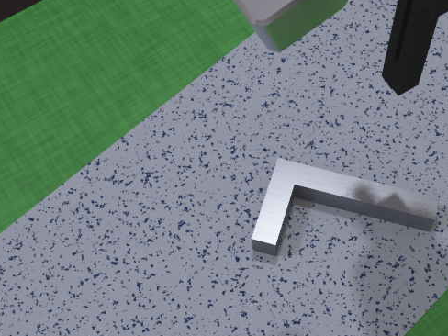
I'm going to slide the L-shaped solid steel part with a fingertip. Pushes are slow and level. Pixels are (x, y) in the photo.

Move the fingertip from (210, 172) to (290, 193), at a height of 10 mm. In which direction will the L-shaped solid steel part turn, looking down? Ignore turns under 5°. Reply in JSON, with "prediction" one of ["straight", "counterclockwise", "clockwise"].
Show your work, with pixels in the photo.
In the photo, it goes mostly right.
The center of mass is at (330, 201).
The push's line passes through the center of mass.
Pushing right, through the center of mass, slides it with almost no turn.
Answer: {"prediction": "straight"}
